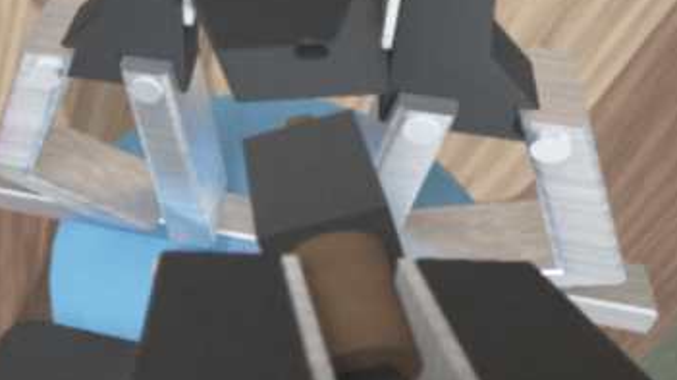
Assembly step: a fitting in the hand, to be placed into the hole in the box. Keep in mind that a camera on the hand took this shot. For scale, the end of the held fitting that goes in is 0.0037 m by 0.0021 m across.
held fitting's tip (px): x=298, y=123
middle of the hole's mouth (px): x=311, y=52
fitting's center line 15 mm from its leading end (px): x=325, y=224
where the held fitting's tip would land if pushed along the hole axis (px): x=307, y=43
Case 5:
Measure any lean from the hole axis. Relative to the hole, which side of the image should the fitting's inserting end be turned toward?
Right
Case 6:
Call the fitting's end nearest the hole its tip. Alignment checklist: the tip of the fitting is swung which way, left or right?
left
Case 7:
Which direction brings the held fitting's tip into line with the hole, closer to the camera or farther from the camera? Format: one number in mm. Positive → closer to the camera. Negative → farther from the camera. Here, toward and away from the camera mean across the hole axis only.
-1.3
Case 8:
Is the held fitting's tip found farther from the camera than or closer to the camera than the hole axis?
closer
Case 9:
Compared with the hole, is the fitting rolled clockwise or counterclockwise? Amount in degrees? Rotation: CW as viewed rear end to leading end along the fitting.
2° counterclockwise
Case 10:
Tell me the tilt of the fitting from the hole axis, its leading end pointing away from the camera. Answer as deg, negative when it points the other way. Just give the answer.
17
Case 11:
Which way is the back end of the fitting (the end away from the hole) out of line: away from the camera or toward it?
Toward it
